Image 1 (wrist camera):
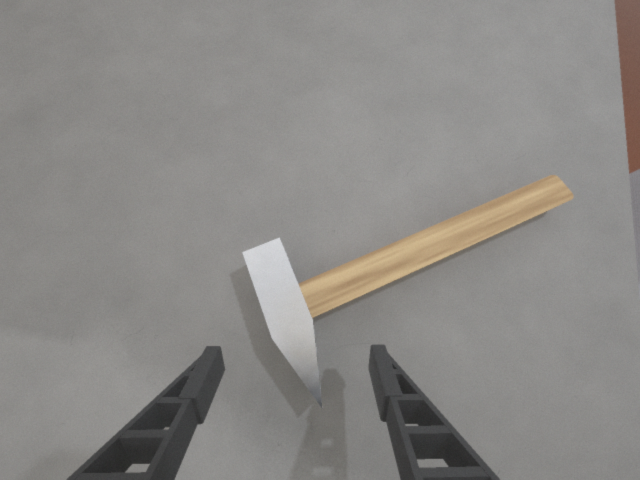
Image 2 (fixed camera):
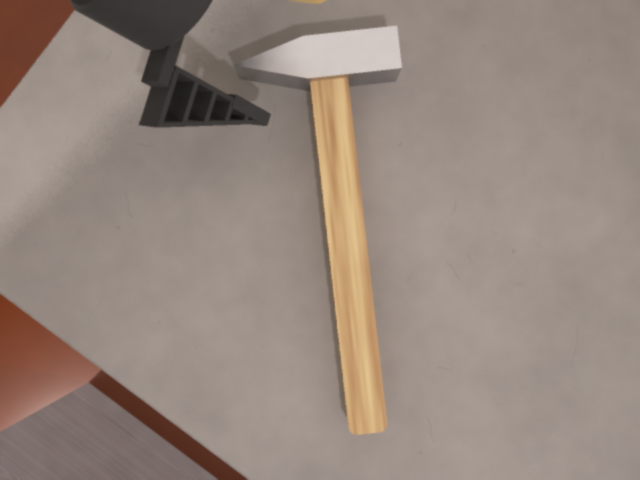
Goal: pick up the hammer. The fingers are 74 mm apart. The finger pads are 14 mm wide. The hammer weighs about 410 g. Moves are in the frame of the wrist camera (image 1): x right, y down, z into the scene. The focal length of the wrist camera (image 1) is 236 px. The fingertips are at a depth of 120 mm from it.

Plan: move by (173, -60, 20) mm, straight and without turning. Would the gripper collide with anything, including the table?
No

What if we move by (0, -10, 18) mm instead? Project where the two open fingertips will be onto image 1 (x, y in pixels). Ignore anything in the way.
(235, 325) and (362, 324)

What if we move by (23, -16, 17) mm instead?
(276, 316) and (403, 315)
